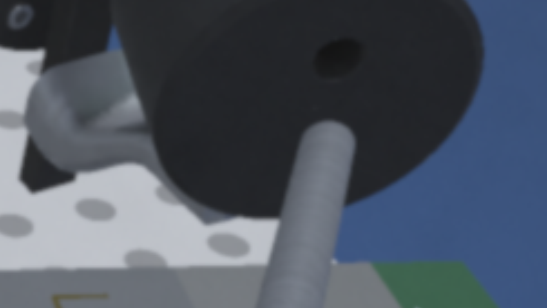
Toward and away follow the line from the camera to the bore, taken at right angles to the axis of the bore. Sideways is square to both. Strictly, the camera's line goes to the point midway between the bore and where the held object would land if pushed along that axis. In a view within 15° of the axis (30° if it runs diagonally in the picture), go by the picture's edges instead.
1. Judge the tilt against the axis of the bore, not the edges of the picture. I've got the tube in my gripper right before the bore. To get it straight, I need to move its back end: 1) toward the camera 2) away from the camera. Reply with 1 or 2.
2
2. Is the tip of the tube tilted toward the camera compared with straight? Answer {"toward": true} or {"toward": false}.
{"toward": false}
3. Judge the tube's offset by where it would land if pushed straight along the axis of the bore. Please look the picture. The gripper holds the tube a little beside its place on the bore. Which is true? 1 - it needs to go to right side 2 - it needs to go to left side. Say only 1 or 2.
1
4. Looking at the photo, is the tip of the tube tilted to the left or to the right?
To the right.
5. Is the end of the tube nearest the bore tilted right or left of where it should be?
right
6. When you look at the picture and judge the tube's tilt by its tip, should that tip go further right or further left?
The tip should go further left.
